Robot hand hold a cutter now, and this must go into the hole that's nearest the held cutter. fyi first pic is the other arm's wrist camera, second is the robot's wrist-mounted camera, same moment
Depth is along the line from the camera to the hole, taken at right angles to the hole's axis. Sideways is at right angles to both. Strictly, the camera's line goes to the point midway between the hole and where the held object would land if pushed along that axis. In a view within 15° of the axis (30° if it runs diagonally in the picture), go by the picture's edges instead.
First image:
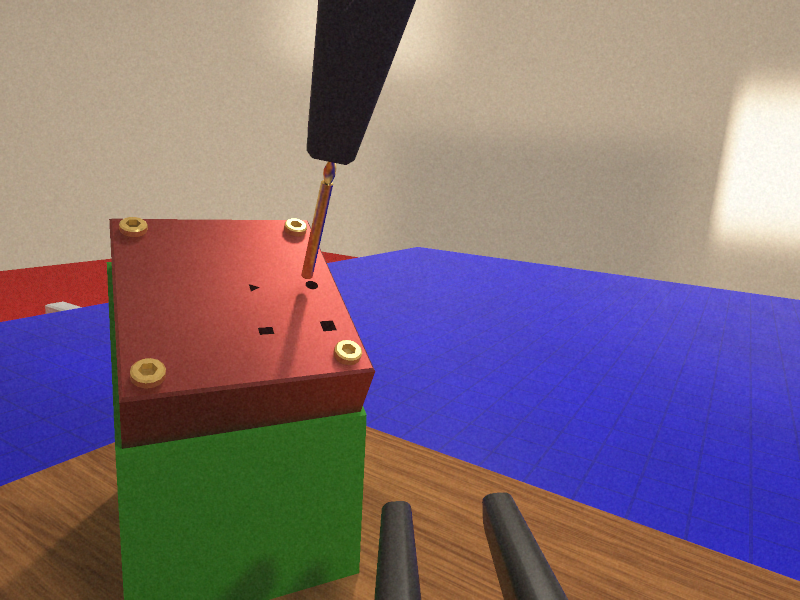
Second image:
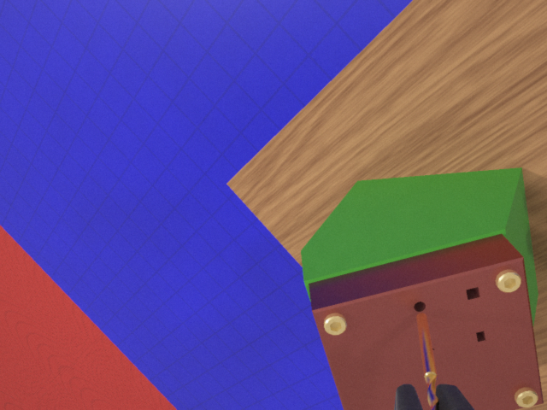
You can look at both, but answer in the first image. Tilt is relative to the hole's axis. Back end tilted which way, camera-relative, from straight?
Away from the camera.

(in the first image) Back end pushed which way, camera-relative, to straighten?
Toward the camera.

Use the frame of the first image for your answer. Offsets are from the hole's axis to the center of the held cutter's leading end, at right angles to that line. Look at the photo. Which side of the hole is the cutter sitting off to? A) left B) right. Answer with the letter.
A

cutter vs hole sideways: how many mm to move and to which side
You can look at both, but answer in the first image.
2 mm, right

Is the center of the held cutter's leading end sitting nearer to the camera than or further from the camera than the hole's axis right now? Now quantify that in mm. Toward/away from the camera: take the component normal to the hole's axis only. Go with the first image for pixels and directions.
0 mm
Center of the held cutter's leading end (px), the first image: (306, 276)
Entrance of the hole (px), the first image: (311, 285)
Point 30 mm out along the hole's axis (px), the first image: (334, 187)
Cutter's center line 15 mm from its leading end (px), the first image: (317, 225)
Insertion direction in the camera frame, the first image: [-0.27, 0.75, 0.61]
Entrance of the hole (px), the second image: (419, 306)
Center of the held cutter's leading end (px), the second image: (421, 316)
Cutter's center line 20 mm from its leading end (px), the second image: (428, 360)
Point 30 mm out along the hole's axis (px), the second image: (452, 376)
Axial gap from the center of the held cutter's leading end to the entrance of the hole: 3 mm
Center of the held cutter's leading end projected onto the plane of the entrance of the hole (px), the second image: (419, 311)
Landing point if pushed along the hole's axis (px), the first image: (305, 284)
